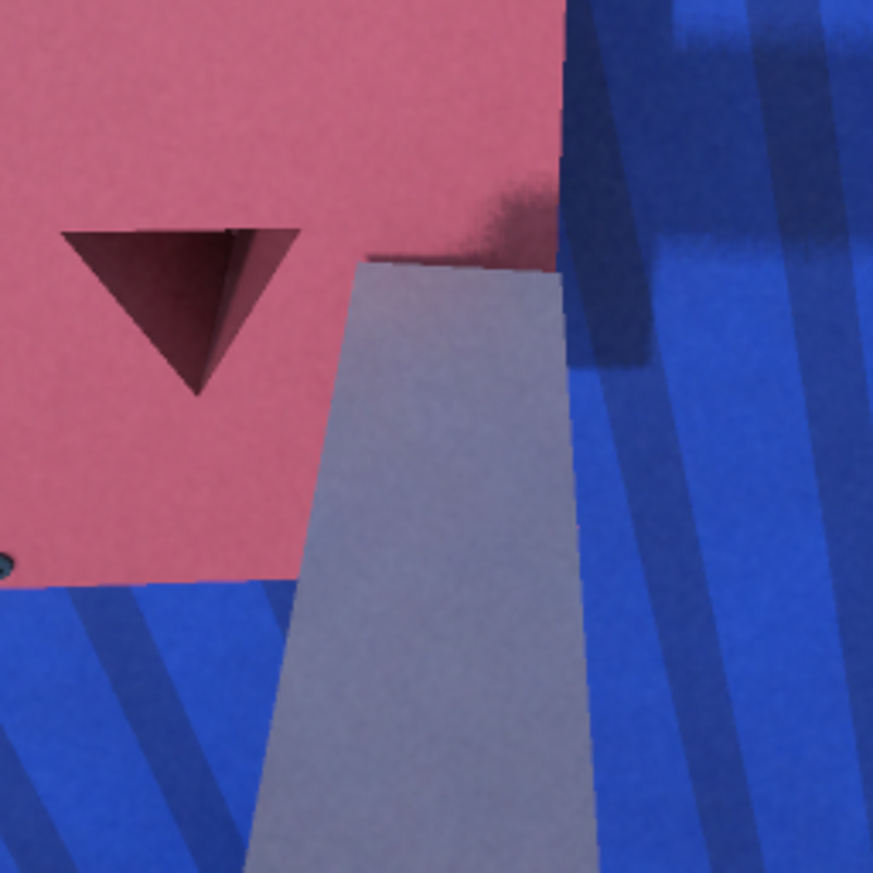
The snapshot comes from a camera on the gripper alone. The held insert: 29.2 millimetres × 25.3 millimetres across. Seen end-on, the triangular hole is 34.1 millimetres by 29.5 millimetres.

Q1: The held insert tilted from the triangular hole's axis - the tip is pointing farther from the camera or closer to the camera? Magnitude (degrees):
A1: closer, 0.6 deg

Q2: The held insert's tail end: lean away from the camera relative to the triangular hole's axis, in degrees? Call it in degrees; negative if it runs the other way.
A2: 0.6

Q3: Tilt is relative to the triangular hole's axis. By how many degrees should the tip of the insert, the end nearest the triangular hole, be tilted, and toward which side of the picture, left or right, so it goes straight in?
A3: 3.6° to the left

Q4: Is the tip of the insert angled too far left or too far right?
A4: Too far right

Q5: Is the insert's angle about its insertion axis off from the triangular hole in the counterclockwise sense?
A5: No.

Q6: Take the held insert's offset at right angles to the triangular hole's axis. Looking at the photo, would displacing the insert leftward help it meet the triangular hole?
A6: Yes

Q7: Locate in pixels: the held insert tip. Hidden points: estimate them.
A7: [456, 313]

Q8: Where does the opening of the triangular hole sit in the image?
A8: [187, 288]

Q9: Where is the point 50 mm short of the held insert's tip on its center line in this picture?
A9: [441, 572]

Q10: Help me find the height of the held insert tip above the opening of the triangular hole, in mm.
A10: 2.1 mm

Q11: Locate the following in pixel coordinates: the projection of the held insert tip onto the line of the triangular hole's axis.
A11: [185, 296]

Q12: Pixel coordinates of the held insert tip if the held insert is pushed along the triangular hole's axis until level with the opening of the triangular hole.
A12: [456, 305]

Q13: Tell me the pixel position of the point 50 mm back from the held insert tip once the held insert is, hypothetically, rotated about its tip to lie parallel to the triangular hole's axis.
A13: [469, 571]
